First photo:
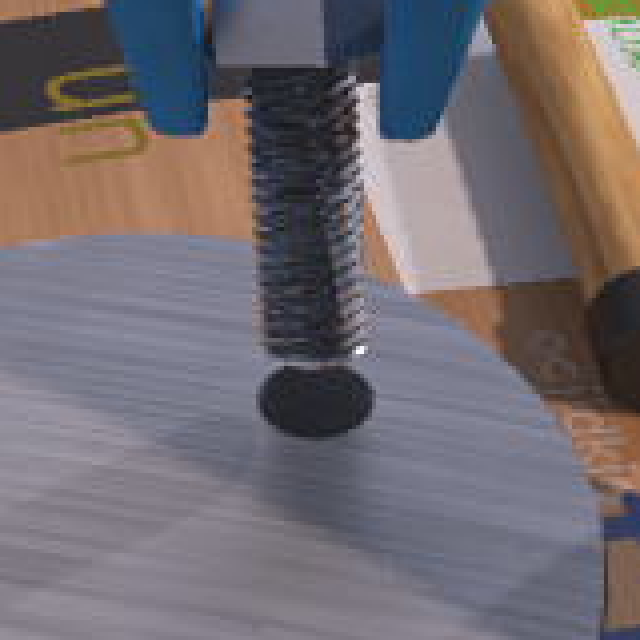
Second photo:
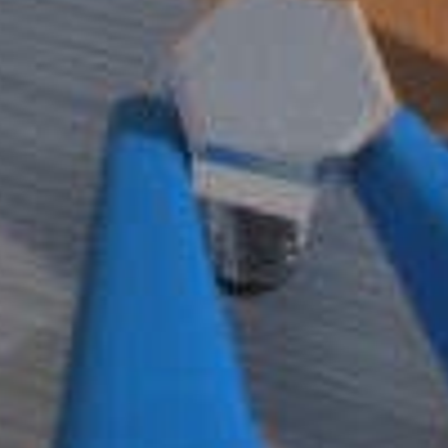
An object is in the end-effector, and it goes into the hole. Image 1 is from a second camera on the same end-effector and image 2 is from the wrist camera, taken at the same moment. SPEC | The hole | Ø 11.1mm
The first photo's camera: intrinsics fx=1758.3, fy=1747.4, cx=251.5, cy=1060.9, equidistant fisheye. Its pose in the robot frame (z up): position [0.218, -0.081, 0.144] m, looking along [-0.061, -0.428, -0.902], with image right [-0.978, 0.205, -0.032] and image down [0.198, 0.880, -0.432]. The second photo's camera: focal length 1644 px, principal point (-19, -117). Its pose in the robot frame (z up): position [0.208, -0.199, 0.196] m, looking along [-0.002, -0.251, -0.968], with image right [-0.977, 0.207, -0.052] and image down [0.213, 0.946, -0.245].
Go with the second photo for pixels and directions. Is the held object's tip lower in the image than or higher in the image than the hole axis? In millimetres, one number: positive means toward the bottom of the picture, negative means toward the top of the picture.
-0.3

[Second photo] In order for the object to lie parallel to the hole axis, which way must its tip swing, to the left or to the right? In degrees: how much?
Left, 2°

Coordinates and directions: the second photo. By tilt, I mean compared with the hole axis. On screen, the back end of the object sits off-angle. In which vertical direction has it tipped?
Up

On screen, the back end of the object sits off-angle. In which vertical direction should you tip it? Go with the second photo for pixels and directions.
Down

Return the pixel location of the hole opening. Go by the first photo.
(315, 398)

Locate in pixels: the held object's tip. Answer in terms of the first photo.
(315, 347)

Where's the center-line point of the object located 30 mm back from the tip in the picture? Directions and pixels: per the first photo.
(296, 36)

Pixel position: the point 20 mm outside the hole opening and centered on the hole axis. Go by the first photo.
(314, 232)

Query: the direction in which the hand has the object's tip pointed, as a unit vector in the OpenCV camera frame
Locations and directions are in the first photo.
[0.07, 0.66, 0.75]

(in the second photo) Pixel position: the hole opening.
(244, 239)

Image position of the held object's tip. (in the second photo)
(251, 233)

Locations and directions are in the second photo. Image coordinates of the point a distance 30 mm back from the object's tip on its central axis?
(270, 113)

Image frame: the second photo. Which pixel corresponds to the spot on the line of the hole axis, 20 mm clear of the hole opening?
(267, 231)

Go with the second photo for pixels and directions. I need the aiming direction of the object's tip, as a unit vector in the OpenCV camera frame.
[0.09, 0.50, 0.86]

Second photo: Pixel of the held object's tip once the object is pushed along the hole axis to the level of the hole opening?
(244, 236)

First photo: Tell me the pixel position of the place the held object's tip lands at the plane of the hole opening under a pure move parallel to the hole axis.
(315, 396)
